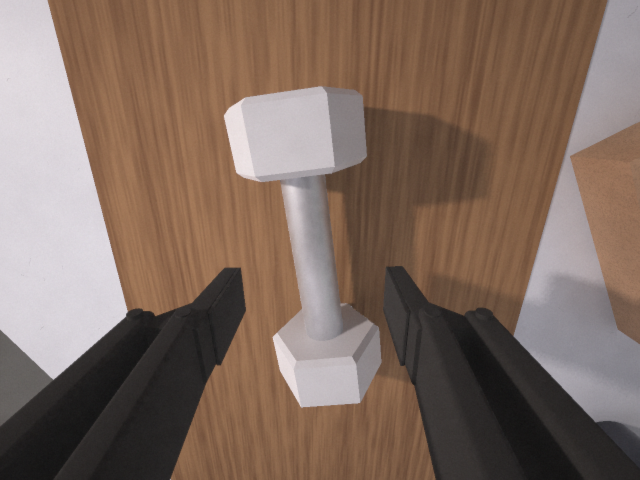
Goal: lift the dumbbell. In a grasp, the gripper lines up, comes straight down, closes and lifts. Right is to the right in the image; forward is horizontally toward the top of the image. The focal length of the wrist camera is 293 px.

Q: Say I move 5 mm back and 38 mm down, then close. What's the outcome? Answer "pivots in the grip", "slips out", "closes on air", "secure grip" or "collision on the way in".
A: slips out
